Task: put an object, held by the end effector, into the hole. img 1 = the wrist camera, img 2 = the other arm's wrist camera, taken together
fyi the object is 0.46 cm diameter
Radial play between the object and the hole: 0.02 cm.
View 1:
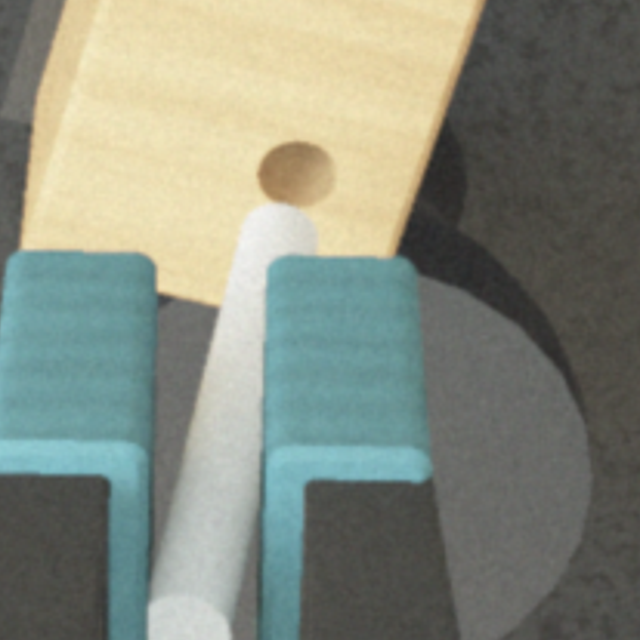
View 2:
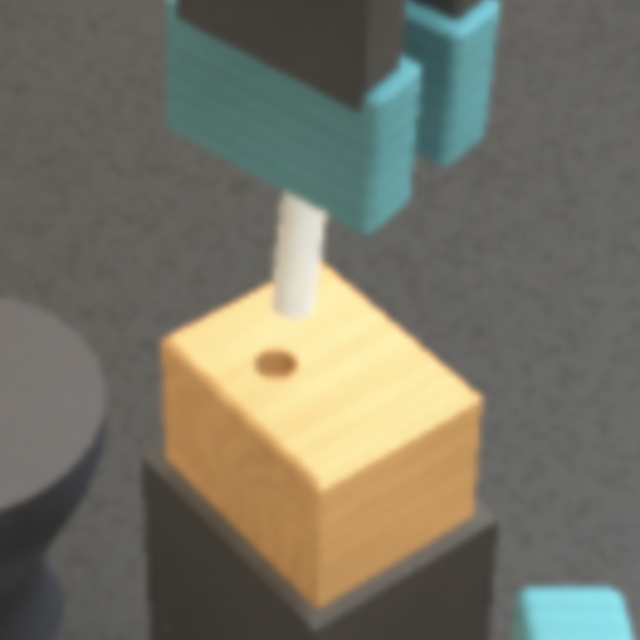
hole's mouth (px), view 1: (297, 174)
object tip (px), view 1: (280, 236)
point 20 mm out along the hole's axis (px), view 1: (300, 375)
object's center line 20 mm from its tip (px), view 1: (229, 447)
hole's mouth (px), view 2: (275, 363)
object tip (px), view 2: (291, 306)
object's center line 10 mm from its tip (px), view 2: (300, 230)
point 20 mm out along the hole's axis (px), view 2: (275, 226)
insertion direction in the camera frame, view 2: [0.01, 0.81, 0.59]
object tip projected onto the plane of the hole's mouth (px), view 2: (291, 363)
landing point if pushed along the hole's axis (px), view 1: (279, 156)

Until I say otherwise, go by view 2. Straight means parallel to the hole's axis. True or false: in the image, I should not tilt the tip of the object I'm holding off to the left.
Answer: True

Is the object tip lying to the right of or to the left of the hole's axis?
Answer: right

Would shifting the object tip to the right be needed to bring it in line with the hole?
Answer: no

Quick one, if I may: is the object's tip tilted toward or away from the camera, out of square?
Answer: Toward
